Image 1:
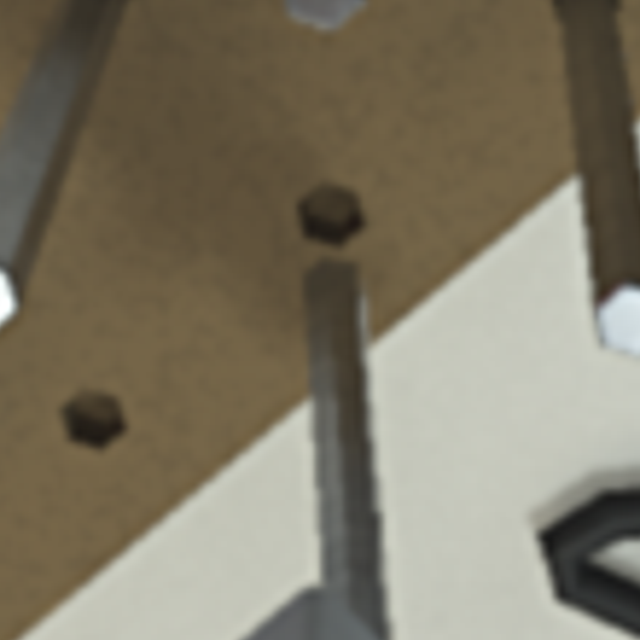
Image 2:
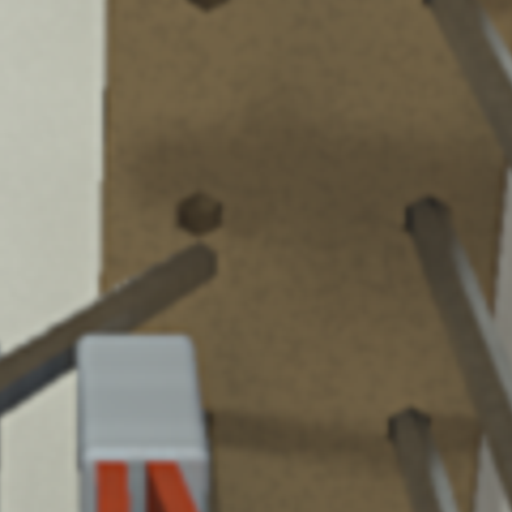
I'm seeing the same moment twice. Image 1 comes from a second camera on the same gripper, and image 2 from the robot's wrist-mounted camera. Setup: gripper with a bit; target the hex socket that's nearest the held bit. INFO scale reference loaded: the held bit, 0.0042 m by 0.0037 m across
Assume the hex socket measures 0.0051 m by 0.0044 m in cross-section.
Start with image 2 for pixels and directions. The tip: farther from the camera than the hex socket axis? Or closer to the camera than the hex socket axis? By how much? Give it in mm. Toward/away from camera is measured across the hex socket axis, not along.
farther, 0.1 mm
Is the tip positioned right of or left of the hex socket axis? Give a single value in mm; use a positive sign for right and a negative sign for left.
-0.6
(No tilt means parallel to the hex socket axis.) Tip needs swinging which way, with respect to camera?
Toward the camera.
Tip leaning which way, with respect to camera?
Away from the camera.
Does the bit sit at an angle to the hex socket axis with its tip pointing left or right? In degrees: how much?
right, 17.8 deg
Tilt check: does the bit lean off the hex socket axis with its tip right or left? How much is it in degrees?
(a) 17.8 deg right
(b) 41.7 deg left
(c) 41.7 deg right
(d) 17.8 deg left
a
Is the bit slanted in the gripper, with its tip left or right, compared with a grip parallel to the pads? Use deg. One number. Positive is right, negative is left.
20.8
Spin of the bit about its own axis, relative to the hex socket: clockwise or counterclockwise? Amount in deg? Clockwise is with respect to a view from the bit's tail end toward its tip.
counterclockwise, 0.6 deg
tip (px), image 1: [333, 276]
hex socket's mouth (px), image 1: [331, 215]
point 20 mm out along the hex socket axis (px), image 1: [319, 324]
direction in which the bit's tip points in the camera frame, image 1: [-0.07, -0.75, 0.65]
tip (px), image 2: [199, 262]
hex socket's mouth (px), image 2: [199, 214]
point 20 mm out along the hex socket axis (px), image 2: [211, 300]
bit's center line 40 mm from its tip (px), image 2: [50, 354]
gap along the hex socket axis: 11.0 mm
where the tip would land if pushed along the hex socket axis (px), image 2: [193, 216]
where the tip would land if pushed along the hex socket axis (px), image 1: [338, 219]
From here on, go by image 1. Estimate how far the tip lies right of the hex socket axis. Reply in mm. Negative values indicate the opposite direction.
0.6
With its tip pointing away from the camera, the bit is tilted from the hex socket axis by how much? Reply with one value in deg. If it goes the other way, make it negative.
-22.6
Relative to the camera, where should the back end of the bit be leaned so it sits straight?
Toward the camera
